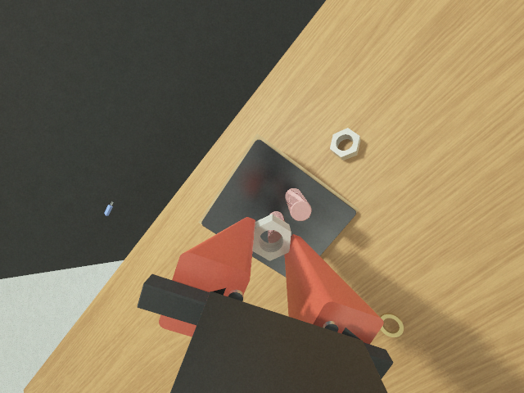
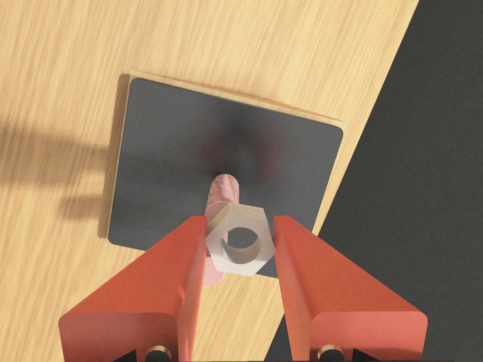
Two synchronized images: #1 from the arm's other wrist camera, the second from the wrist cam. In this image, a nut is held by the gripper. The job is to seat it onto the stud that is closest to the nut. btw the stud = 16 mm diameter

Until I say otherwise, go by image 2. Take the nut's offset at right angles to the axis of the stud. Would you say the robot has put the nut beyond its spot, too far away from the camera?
Yes

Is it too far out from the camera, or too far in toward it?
Too far out from the camera, 4.5 mm.

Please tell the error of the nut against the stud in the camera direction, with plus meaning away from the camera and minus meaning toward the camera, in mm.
+4.5 mm

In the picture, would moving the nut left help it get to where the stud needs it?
Yes

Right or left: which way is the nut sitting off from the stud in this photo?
right

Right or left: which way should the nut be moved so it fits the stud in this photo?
left
